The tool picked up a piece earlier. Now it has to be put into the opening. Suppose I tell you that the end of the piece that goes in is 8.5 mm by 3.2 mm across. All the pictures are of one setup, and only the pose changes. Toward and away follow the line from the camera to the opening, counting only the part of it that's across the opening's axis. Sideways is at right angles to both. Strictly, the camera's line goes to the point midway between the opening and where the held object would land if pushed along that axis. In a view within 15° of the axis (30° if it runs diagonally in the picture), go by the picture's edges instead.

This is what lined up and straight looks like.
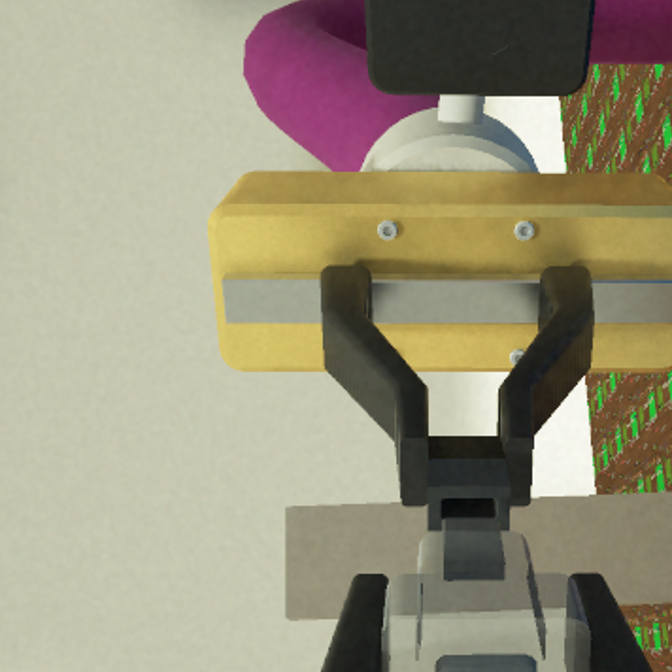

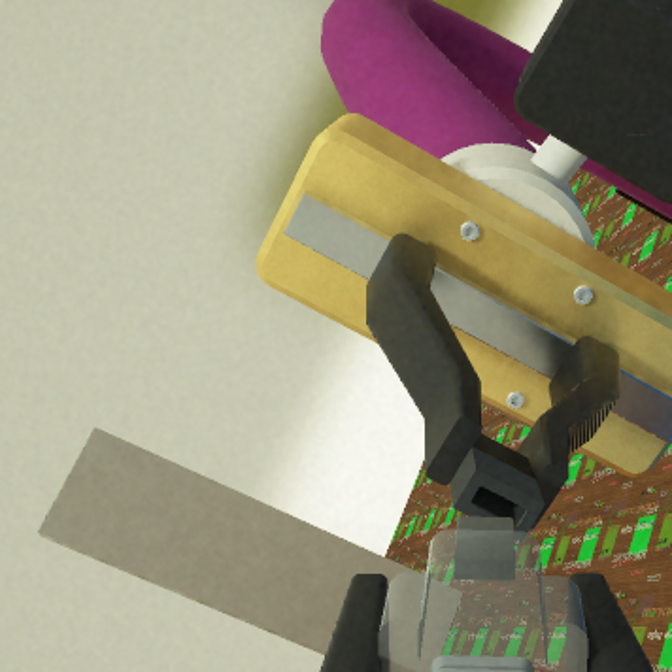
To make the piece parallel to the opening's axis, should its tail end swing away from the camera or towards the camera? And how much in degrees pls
2° towards

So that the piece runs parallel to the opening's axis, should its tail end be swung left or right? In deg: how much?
5° right

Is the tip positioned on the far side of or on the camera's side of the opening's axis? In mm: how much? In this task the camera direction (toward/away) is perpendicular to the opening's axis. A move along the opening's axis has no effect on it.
2.4 mm to the camera's side
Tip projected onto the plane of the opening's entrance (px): [479, 496]
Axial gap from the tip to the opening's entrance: 12.3 mm

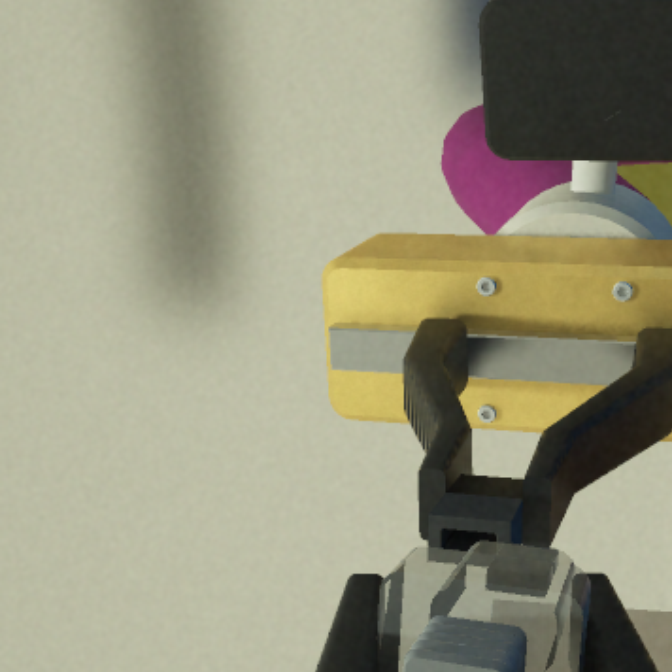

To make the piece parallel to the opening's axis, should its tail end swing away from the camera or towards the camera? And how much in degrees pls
4° away
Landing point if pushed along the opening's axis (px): [531, 552]
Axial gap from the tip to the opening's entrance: 1.0 mm

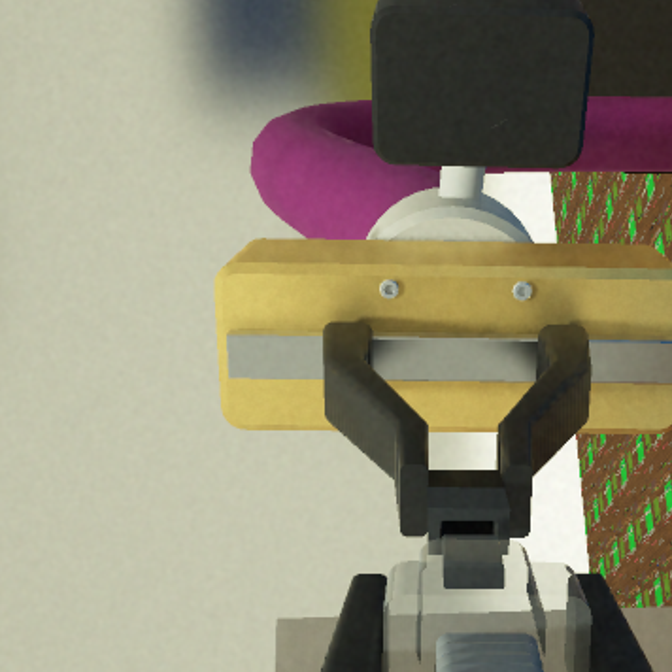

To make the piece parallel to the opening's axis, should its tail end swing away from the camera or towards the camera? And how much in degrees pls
0°

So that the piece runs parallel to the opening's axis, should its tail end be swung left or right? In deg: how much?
0°

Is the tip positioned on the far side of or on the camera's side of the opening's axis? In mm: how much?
0.0 mm
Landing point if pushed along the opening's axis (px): [468, 531]
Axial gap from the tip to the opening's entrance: 6.1 mm

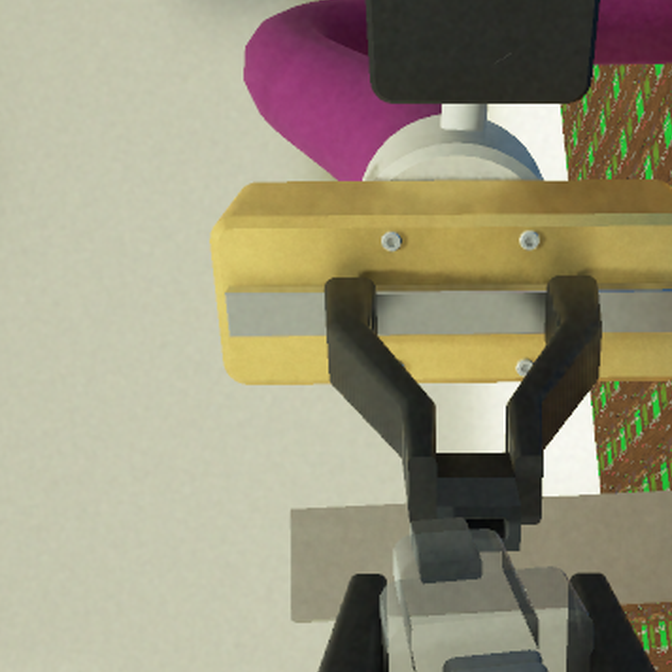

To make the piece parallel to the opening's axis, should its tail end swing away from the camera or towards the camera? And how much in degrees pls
0°

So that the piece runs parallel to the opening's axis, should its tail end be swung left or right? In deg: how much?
8° left

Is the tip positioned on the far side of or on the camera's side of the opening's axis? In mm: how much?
2.5 mm to the camera's side
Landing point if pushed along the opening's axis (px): [437, 517]
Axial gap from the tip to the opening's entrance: 4.0 mm

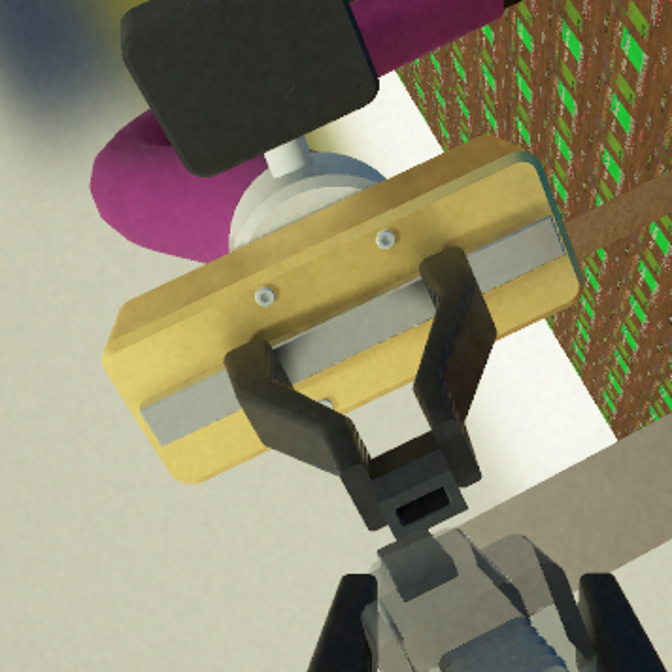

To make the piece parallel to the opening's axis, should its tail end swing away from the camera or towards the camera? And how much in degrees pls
1° away

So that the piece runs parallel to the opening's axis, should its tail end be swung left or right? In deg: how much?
8° left

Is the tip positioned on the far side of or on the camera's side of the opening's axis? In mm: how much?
0.5 mm to the far side
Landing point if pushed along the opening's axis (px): [396, 518]
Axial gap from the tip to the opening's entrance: 12.3 mm
